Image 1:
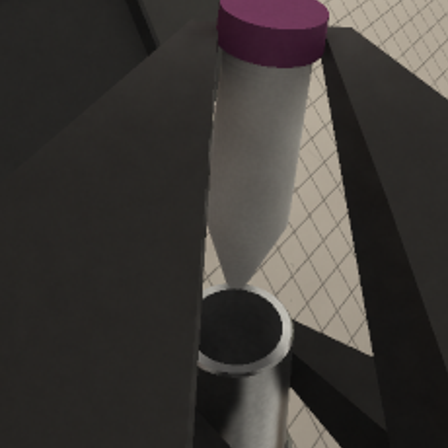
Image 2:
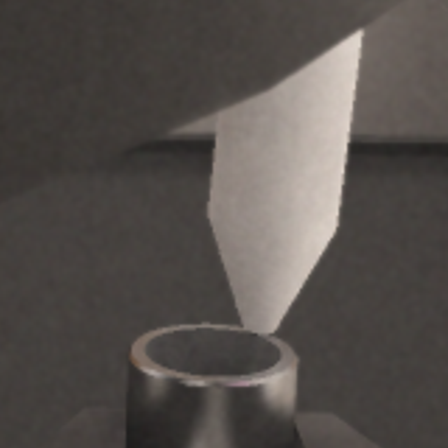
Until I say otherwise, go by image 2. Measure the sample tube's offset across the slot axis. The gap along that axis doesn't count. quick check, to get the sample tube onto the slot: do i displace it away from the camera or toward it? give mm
toward the camera, 8 mm
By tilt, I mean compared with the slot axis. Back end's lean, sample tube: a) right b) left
a
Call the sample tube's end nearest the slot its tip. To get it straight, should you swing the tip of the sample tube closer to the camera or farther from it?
closer
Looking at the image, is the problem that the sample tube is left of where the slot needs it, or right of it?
It's right of it.
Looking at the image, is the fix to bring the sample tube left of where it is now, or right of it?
The fix is to bring it left.
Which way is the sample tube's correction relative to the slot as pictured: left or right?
Left
